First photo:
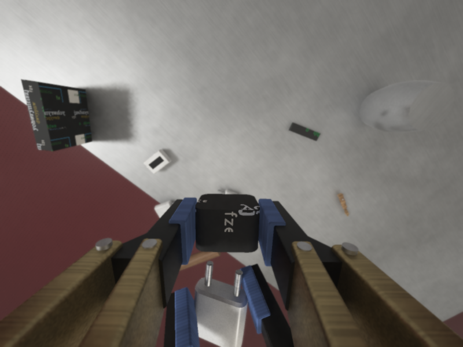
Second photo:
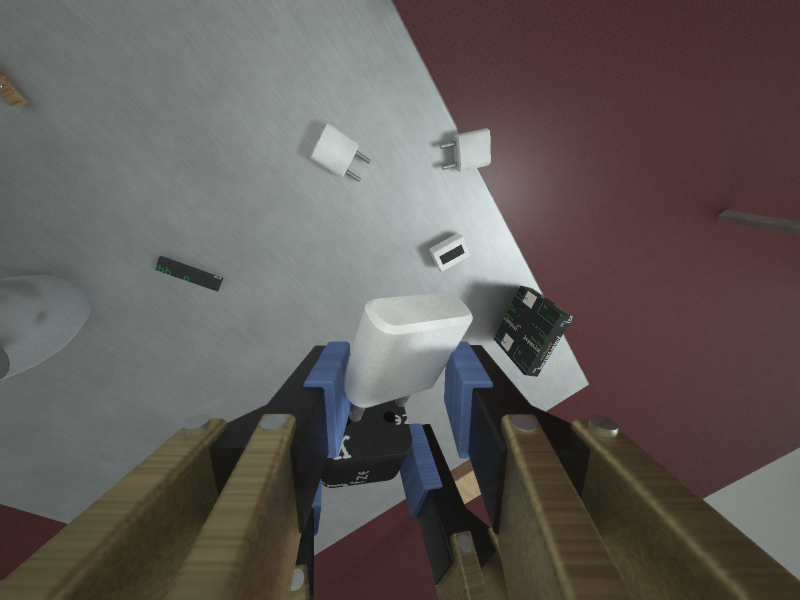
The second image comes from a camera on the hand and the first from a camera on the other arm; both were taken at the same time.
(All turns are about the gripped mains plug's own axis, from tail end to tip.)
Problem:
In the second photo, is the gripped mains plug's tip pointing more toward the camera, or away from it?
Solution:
away
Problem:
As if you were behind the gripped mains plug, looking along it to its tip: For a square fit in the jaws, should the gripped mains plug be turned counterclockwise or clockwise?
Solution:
clockwise
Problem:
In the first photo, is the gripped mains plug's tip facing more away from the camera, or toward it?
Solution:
toward
